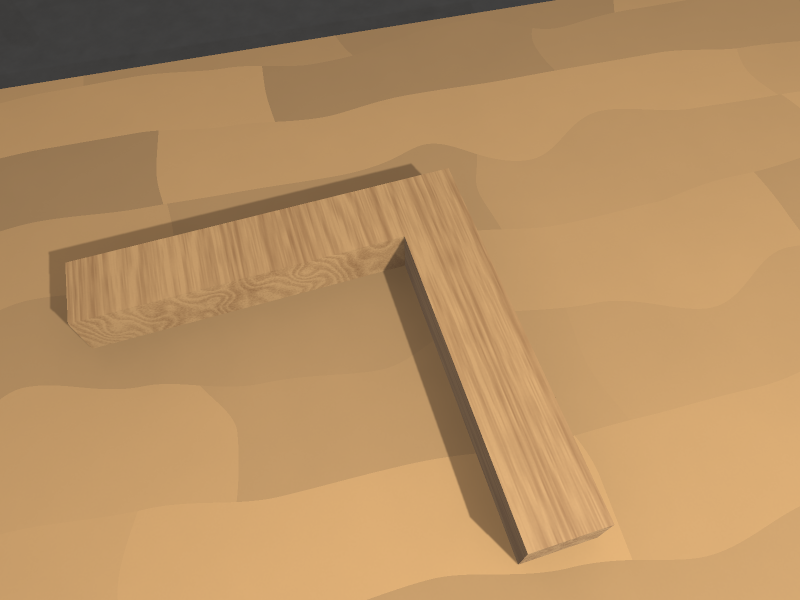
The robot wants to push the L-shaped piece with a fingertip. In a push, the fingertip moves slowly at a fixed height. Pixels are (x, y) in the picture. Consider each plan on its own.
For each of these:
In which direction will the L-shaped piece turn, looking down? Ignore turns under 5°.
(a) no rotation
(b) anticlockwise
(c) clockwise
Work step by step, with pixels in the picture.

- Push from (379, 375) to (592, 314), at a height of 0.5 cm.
Center of mass: (365, 304)
Looking along the push, its line passes 2.9 cm right of the center of mass.
Pushing on the right turns it counterclockwise.
Answer: b

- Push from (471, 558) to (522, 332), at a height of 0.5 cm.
Center of mass: (365, 304)
Looking along the push, its line passes 6.3 cm right of the center of mass.
Pushing on the right turns it counterclockwise.
Answer: b
